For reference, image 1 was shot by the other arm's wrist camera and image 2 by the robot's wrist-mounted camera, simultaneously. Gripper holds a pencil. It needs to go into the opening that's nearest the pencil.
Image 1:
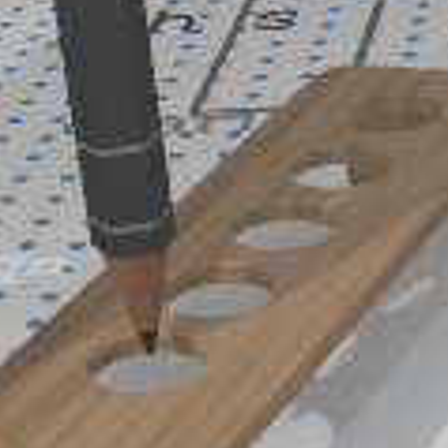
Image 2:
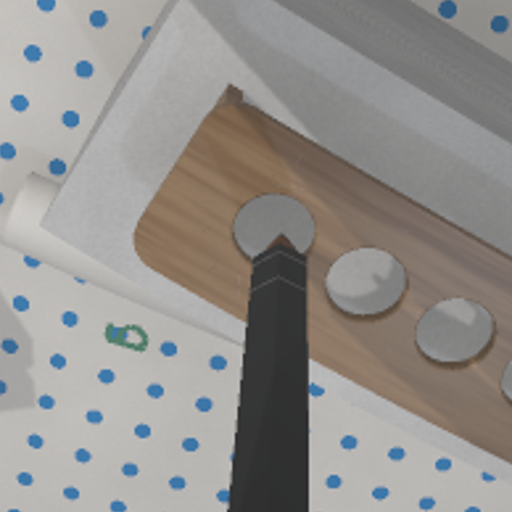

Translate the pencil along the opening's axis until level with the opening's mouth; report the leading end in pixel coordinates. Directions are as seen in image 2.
[282, 235]
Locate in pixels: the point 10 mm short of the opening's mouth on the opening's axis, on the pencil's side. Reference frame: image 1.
[136, 284]
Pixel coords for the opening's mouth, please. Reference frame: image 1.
[147, 360]
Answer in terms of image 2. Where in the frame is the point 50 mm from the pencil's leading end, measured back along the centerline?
[275, 377]
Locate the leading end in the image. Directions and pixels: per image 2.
[282, 235]
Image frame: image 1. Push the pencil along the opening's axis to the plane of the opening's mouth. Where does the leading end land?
[150, 354]
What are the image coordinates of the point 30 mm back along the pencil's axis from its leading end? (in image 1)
[116, 118]
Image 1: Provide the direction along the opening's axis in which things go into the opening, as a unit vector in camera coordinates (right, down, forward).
[0.19, 0.91, 0.36]
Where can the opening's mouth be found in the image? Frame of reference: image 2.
[274, 233]
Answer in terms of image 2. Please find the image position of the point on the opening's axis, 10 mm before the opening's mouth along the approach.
[272, 256]
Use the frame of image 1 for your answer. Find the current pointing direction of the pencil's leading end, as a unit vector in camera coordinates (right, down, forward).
[0.19, 0.91, 0.36]
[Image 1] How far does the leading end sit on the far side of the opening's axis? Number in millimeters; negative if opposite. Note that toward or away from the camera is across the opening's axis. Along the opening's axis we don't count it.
1.3
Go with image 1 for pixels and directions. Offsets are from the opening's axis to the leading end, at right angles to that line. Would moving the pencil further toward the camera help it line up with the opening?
Yes
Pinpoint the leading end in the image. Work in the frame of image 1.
[150, 353]
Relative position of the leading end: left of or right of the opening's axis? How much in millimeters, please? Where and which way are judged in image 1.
Right, 0.4 mm
